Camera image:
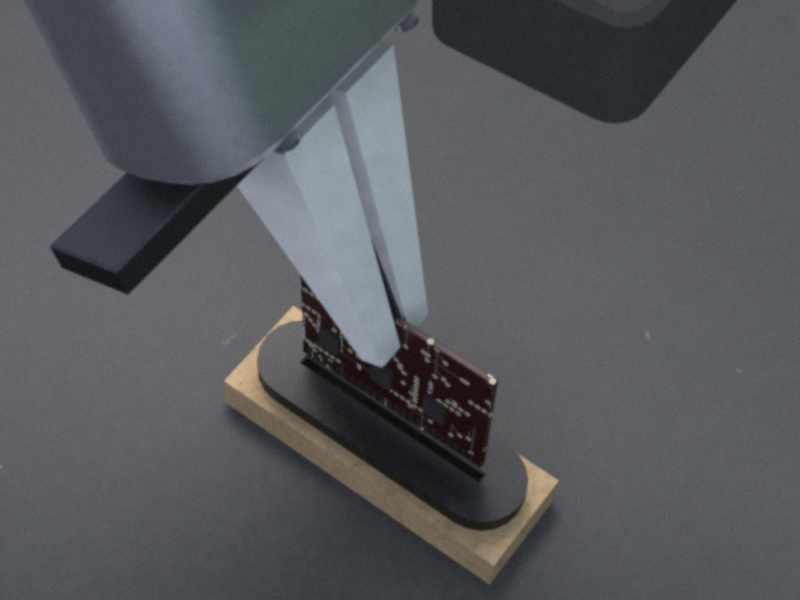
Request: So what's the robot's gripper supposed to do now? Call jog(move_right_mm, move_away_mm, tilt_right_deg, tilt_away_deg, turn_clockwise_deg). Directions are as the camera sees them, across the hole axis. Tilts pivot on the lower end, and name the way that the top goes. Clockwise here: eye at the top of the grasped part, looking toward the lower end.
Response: jog(0.0, -0.1, 1, 0, 0)
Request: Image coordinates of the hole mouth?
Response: (391, 417)
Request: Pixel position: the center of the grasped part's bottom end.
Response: (392, 406)
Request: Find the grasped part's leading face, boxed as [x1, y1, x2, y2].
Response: [304, 348, 482, 467]
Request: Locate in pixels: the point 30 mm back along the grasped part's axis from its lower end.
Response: (396, 336)
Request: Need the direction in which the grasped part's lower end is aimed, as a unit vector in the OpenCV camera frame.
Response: [-0.03, 0.54, 0.84]
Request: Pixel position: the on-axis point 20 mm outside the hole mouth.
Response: (395, 373)
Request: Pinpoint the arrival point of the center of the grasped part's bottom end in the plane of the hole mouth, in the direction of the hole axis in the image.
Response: (391, 416)
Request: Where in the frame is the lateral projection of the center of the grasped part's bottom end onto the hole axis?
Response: (392, 407)
